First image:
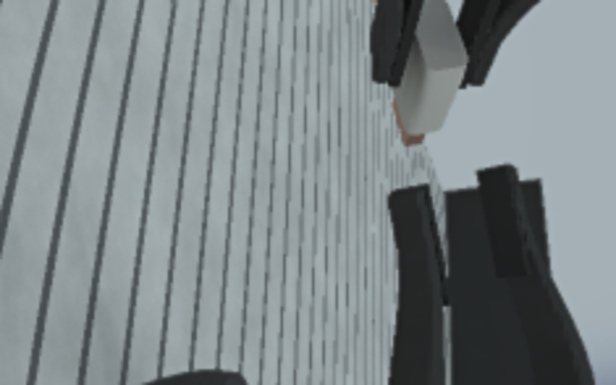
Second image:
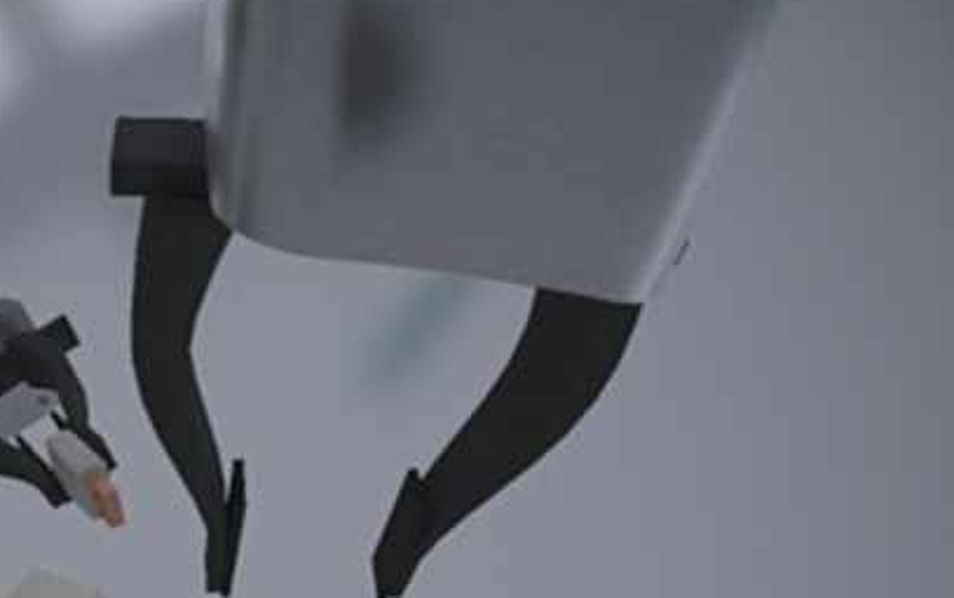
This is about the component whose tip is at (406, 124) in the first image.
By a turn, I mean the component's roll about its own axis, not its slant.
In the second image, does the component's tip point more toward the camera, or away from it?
toward

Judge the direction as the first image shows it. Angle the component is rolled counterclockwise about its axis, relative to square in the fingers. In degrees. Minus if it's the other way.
13.0

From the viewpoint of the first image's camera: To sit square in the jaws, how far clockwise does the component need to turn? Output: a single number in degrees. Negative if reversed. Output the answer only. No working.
13.0

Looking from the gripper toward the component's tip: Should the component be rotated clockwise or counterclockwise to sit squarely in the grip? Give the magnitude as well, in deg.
13.0° clockwise

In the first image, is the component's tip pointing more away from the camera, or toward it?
away
